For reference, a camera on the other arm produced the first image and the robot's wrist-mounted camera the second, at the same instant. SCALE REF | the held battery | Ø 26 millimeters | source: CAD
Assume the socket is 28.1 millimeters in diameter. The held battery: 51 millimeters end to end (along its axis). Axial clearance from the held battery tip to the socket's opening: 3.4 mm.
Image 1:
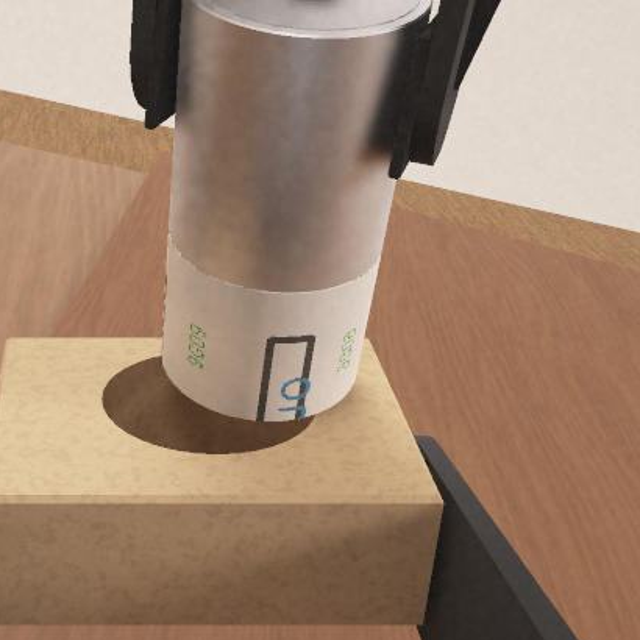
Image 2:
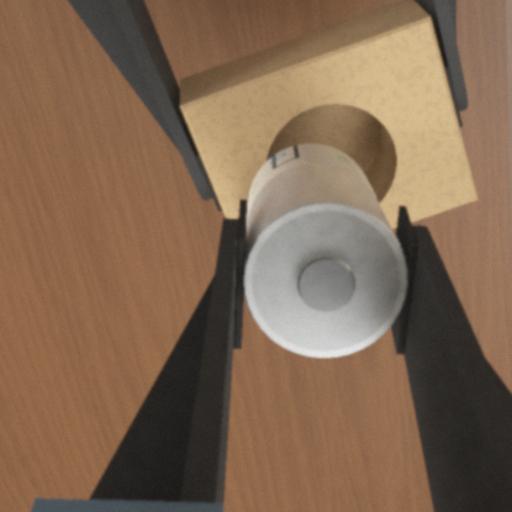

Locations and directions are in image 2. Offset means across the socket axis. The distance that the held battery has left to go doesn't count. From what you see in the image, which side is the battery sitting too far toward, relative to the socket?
The left
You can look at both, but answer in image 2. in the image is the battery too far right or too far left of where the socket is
too far left
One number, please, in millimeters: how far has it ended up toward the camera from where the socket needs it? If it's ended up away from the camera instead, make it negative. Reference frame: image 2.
-4.9 mm
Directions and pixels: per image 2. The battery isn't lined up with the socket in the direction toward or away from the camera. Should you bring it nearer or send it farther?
Nearer
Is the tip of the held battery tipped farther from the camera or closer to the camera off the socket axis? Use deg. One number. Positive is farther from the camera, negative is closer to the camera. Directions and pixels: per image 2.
+11.9
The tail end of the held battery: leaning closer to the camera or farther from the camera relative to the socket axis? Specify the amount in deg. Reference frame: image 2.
11.9 degrees closer
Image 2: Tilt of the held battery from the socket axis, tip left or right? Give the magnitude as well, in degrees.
0.9 degrees right
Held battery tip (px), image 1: [258, 359]
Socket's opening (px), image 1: [208, 398]
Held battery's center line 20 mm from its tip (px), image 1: [275, 230]
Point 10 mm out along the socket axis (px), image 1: [212, 329]
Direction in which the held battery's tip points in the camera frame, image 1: [-0.02, 0.75, 0.66]
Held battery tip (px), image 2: [310, 204]
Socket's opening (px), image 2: [331, 167]
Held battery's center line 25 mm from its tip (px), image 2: [316, 237]
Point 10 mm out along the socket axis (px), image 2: [339, 186]
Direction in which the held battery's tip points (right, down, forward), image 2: [-0.02, -0.26, 0.97]
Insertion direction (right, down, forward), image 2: [-0.10, -0.43, 0.90]
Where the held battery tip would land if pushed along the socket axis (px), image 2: [308, 197]
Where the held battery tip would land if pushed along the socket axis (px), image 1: [256, 381]
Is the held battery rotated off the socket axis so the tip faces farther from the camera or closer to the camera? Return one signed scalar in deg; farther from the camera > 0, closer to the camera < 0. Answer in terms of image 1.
+11.7
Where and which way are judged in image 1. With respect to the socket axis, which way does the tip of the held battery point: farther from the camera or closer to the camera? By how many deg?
11.7 degrees farther
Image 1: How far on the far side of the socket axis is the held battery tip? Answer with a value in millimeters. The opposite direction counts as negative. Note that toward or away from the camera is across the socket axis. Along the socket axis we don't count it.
+5.7
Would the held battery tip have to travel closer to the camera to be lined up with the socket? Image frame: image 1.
Yes
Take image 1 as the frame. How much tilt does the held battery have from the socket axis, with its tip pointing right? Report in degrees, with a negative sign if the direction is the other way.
-2.3
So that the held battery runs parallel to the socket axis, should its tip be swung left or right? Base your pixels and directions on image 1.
Right
